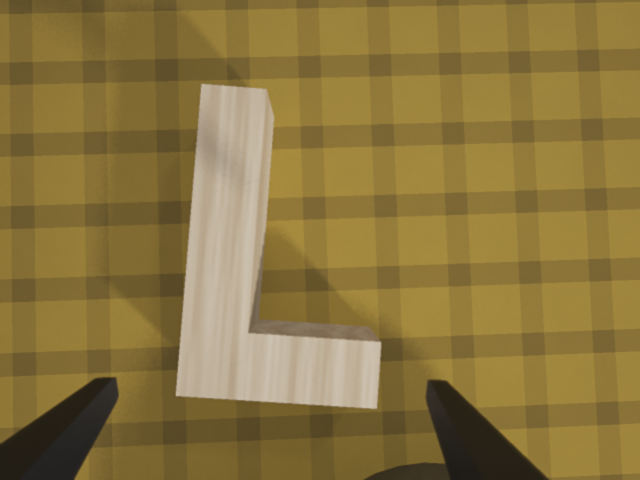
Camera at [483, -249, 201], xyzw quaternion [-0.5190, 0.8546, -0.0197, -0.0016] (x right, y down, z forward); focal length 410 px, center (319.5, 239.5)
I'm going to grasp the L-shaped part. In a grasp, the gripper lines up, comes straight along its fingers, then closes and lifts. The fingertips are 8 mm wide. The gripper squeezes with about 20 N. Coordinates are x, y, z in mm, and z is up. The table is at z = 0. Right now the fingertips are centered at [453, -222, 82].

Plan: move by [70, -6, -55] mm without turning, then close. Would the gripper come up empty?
No
